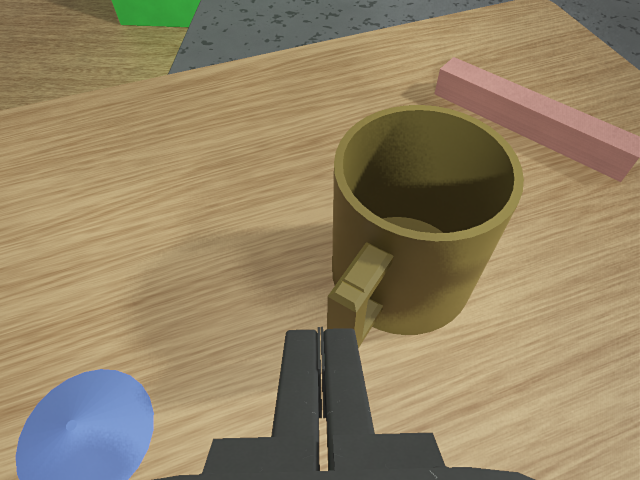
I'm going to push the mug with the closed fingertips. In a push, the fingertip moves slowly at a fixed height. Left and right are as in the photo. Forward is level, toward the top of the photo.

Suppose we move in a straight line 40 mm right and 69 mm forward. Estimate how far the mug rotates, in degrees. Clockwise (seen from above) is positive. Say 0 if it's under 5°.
0

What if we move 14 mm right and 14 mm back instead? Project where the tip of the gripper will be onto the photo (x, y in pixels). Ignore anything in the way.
(367, 392)

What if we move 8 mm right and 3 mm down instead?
(346, 351)
